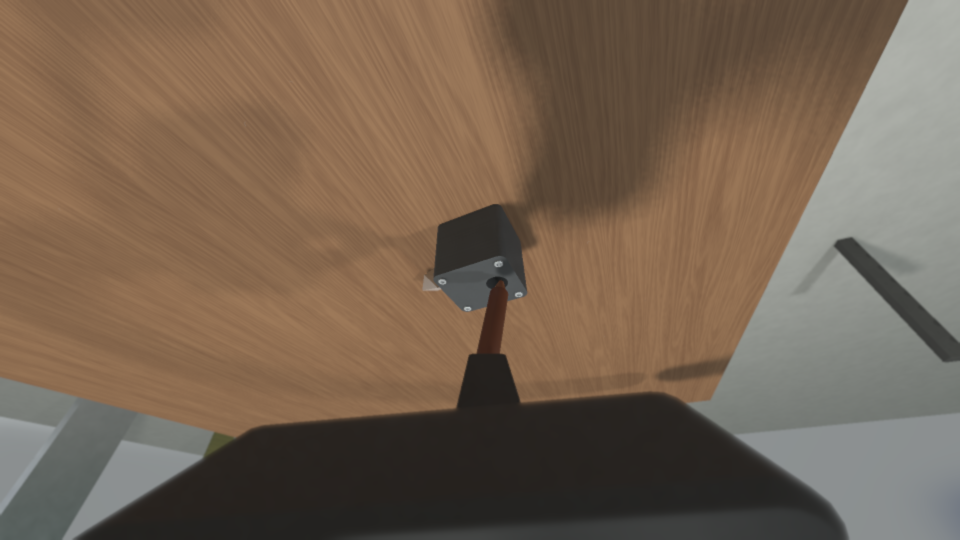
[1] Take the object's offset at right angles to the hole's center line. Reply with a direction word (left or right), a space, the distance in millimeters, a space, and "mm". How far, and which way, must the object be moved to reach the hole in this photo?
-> left 3 mm
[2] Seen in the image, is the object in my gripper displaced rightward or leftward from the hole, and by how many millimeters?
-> Rightward, 3 mm
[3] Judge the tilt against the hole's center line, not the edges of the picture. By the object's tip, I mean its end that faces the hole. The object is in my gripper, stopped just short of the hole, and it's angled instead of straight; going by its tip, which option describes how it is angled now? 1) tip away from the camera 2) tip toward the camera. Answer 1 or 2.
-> 1
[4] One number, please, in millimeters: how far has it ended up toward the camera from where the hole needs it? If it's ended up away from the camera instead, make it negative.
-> +8 mm
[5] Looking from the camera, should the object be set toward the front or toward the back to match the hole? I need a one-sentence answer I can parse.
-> It should be set toward the back.
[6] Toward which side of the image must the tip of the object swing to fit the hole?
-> Left
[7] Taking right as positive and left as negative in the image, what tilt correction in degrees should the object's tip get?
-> -9°
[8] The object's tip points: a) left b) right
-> b
